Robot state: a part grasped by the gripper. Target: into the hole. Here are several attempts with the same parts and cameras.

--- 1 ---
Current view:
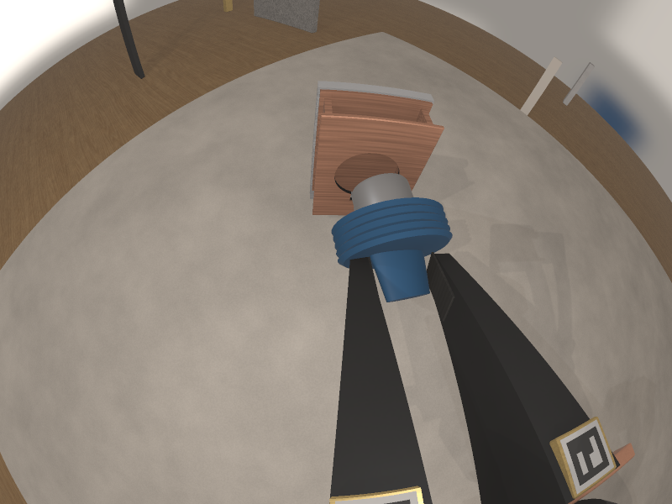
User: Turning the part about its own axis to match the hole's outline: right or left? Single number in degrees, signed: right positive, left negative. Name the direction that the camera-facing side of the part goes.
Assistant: -21

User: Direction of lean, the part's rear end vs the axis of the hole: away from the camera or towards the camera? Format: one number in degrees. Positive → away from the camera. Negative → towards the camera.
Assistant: 10

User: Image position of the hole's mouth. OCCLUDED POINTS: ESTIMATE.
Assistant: (367, 176)

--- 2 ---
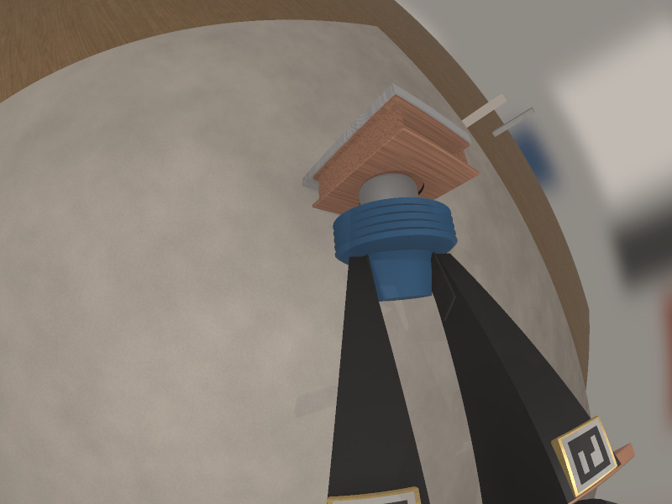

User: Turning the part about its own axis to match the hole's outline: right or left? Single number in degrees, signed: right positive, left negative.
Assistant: 30

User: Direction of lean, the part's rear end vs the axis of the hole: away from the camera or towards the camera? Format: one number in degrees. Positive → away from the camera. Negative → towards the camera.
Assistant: 1

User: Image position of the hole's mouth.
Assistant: (392, 189)

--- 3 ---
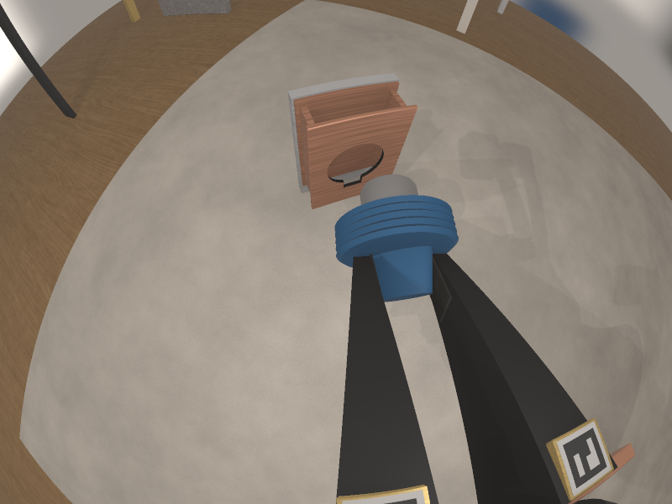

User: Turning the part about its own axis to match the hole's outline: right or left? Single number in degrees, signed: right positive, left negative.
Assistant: 28

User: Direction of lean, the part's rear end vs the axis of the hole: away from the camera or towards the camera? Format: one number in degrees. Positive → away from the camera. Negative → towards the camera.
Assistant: -10

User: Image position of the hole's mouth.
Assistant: (356, 164)

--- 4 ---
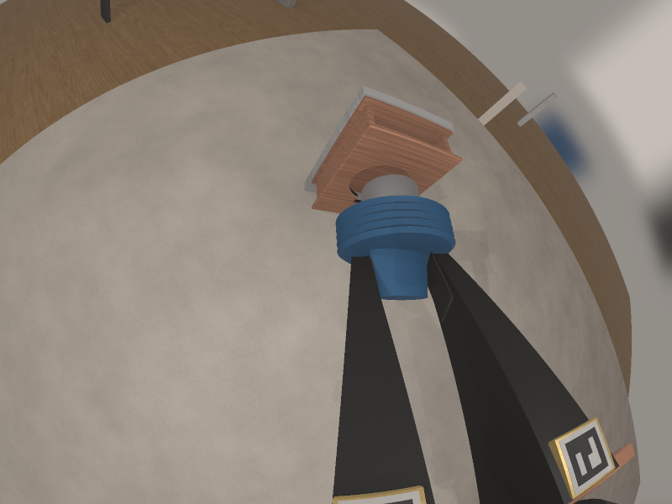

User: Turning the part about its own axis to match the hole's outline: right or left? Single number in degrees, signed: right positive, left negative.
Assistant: 0

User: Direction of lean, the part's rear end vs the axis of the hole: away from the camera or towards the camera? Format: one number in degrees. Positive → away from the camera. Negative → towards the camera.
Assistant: 0

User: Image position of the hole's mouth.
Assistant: (380, 184)

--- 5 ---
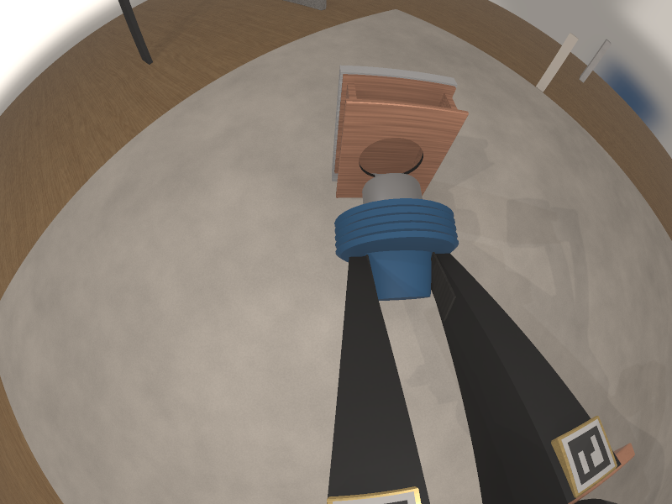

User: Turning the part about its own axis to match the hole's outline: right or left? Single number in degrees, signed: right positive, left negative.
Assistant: 1

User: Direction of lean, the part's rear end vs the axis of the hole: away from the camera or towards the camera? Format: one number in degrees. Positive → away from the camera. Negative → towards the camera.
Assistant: 4

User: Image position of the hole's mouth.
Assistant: (391, 160)

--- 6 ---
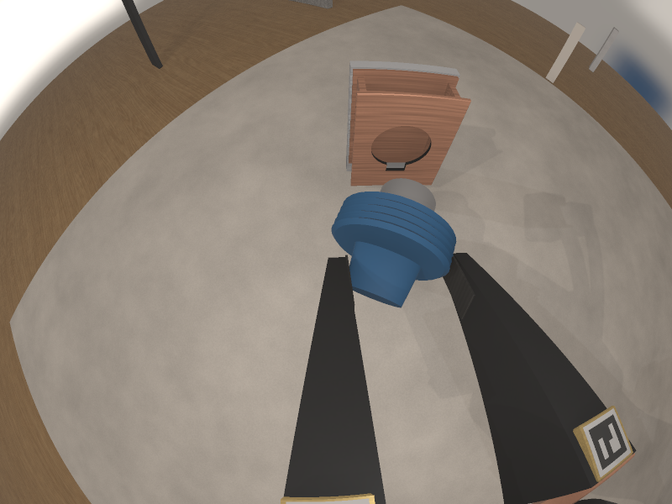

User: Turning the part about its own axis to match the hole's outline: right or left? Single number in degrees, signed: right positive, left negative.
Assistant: -3

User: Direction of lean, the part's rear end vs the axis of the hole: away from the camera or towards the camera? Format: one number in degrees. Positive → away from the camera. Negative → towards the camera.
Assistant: -10

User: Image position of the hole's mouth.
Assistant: (401, 147)
